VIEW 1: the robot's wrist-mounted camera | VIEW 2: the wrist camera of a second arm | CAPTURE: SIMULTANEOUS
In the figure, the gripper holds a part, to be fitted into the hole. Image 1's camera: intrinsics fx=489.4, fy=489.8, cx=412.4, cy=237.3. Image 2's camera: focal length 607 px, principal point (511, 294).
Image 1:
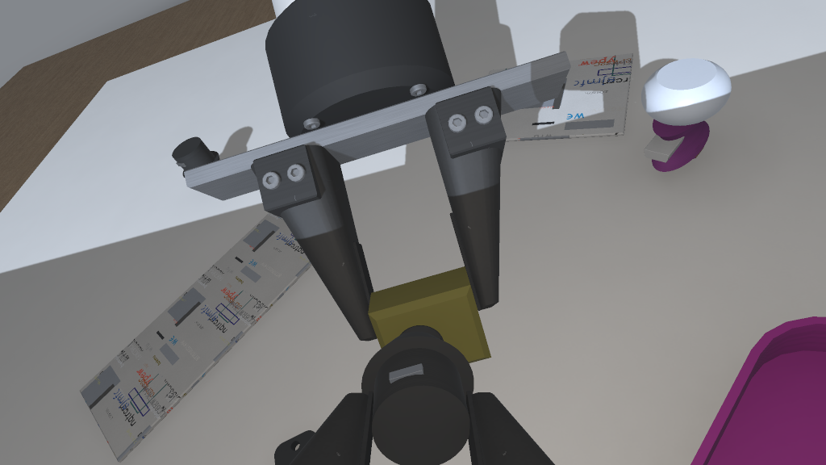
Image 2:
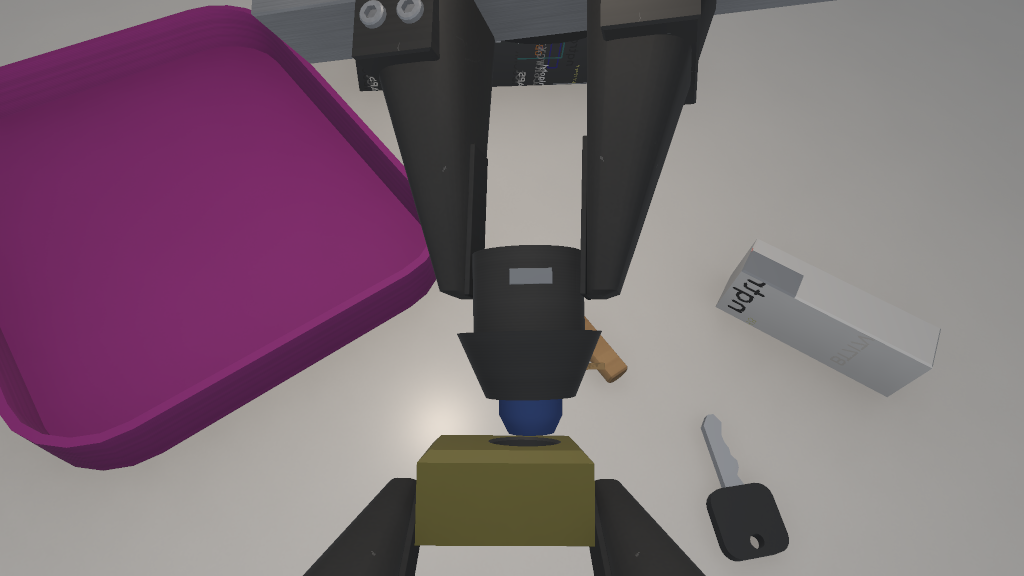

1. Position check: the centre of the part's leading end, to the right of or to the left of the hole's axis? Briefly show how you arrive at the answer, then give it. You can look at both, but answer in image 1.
Leading end at (414, 346), hole at (420, 346)
Gap along the axis ≈ 1.9 mm
Pushed straight in, it lands at (414, 343)
Its miss has a component of 5.4 px to the left
Scale that way ≈ 3.35 px/mm
Offset = 5.4 / 3.35 = 1.6 mm
Answer: Left

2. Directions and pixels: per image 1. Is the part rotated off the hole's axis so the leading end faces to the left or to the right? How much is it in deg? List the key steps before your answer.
Leading end at (414, 346)
30 mm back along its center line: (420, 412)
If it were straight, that would be at (417, 415)
The difference has a component of 2.9 px to the right
At about 4.23 px/mm, that's 2.9 / 4.23 = 0.7 mm
Its rear end leans asin(0.7 / 30) = 1° that way, so its leading end points to the left
Answer: 1° left

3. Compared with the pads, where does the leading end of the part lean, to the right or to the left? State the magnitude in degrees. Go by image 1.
2° left

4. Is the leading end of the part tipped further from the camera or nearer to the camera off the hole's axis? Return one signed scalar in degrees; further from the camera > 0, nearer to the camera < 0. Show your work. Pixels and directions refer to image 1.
Leading end at (414, 346)
30 mm back along its center line: (420, 412)
If it were straight, that would be at (417, 415)
The difference has a component of 2.7 px nearer to the camera
At about 3.5 px/mm, that's 2.7 / 3.5 = 0.8 mm
Its rear end leans asin(0.8 / 30) = 2° that way, so its leading end points further from the camera
Answer: 2

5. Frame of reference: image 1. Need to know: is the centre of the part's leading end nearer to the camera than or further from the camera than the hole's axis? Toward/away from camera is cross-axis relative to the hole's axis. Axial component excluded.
Nearer

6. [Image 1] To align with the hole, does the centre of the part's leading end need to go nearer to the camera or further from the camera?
Further

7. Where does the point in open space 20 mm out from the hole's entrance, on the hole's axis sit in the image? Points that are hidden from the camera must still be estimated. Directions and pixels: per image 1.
(422, 388)

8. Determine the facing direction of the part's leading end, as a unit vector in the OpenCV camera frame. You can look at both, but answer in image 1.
[-0.04, -0.30, 0.95]

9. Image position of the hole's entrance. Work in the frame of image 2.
(524, 441)

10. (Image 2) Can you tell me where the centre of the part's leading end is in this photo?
(531, 432)

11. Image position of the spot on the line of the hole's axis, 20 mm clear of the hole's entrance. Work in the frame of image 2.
(525, 340)

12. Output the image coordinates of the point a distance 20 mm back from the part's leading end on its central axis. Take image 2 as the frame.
(529, 331)

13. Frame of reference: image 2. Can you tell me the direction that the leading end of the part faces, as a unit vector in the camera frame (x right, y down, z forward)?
[0.02, 1.00, -0.09]

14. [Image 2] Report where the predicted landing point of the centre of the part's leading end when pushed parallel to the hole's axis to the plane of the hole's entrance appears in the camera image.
(531, 442)

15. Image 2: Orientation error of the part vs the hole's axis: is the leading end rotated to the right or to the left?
Right

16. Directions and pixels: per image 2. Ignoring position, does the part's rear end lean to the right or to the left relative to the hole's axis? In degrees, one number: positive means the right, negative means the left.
-2
